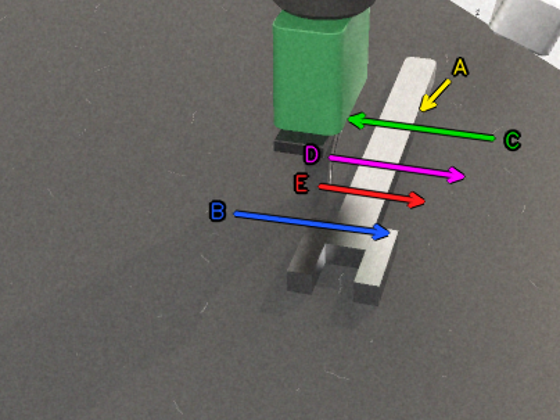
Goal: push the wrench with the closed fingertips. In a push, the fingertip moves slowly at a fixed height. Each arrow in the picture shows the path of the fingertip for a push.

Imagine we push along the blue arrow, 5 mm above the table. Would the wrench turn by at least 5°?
Yes
